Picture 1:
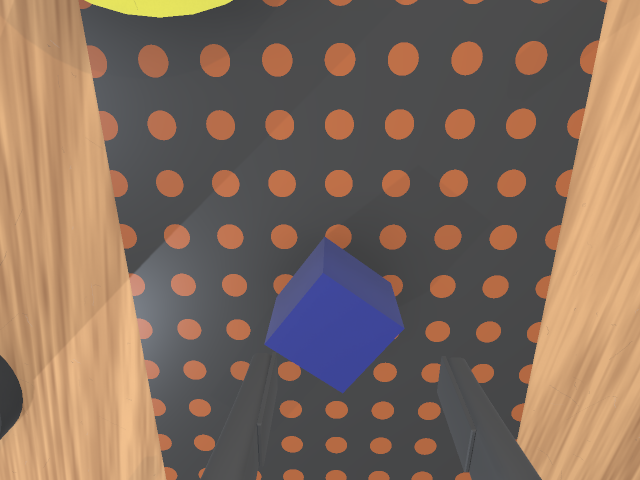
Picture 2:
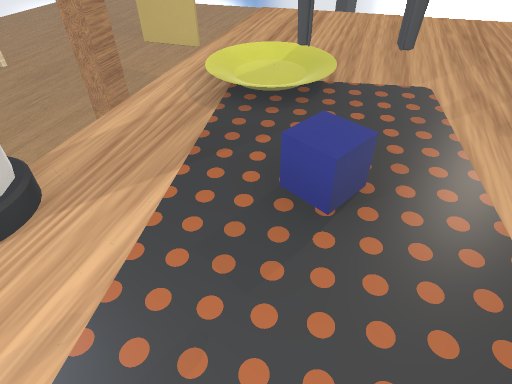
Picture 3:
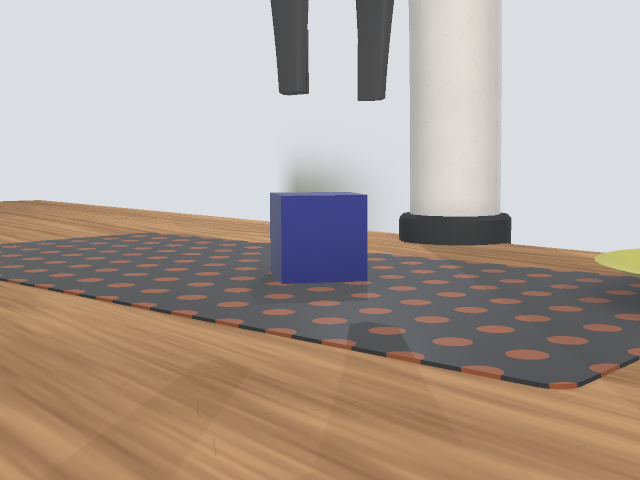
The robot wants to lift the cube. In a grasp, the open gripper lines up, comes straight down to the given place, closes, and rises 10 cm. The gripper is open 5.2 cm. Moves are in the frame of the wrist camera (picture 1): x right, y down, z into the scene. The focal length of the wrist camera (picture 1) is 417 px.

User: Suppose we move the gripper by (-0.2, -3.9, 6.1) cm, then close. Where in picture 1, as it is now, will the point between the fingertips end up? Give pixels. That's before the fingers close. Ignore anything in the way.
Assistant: (340, 247)

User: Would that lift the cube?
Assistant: No.

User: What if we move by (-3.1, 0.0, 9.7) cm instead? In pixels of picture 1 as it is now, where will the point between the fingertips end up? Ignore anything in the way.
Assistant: (286, 316)

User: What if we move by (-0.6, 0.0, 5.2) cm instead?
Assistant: (333, 334)

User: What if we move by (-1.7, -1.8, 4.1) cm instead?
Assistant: (308, 297)

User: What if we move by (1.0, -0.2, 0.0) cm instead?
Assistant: (388, 364)
